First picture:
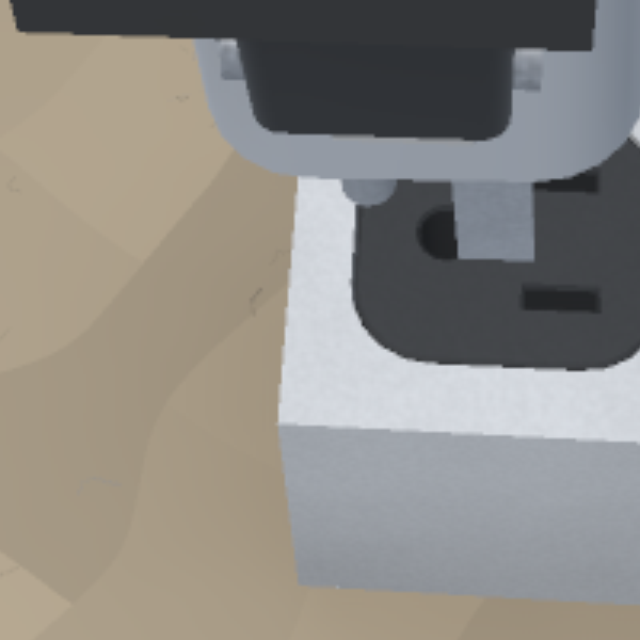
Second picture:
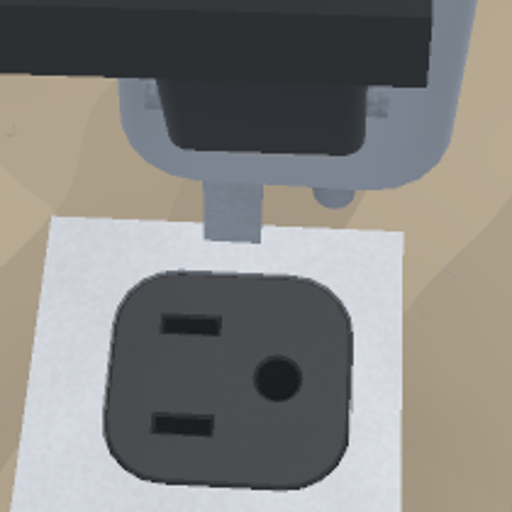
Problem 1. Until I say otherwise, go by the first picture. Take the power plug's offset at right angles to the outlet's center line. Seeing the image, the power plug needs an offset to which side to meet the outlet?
The right
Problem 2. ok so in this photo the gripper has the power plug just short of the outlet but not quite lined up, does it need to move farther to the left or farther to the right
farther to the right
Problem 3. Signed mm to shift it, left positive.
-6.4 mm
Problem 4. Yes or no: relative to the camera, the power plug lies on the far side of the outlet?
No
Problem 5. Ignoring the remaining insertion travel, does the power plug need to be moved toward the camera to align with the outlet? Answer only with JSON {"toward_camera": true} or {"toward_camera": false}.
{"toward_camera": false}
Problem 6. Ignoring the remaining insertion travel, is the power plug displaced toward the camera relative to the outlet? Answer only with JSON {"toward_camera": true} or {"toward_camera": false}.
{"toward_camera": true}
